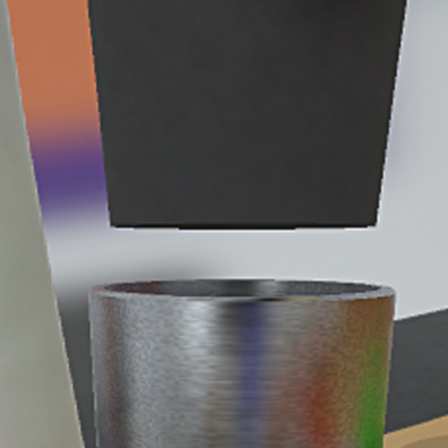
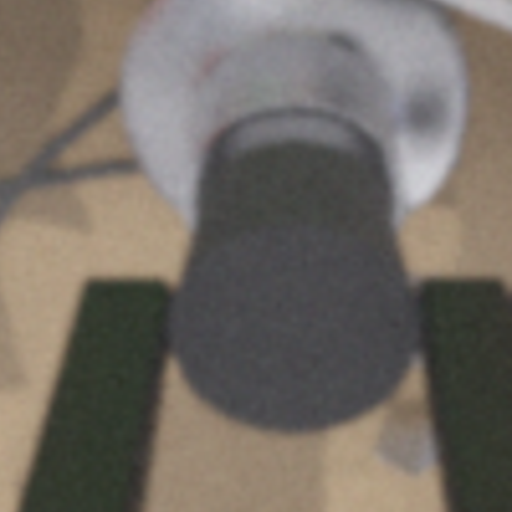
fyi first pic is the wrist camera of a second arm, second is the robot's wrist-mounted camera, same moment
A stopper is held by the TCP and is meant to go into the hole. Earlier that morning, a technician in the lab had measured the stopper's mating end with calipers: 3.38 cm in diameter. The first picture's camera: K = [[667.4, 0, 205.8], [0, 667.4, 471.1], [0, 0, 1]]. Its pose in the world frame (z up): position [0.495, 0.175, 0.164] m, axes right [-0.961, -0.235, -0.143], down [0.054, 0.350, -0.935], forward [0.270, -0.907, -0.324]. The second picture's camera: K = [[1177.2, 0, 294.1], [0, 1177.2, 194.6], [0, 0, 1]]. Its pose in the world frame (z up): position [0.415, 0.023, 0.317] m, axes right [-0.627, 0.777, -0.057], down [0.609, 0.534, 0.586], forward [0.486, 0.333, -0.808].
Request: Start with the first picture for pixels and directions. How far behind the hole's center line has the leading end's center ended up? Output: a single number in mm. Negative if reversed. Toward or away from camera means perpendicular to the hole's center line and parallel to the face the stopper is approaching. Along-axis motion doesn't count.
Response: 0.0
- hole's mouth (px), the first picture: [241, 286]
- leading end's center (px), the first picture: [241, 227]
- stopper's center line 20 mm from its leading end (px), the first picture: [245, 37]
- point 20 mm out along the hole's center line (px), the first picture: [243, 107]
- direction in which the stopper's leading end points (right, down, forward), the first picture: [0.00, 0.95, 0.32]
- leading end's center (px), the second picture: [294, 227]
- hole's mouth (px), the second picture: [294, 206]
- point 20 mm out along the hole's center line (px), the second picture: [294, 269]
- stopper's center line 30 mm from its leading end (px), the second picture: [294, 334]
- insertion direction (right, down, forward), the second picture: [0.00, -0.48, 0.88]
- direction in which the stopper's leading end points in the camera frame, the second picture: [0.00, -0.48, 0.88]
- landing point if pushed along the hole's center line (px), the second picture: [294, 206]
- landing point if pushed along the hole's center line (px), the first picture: [241, 286]

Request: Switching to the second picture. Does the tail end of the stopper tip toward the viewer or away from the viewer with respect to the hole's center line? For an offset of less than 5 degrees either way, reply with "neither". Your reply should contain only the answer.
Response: neither
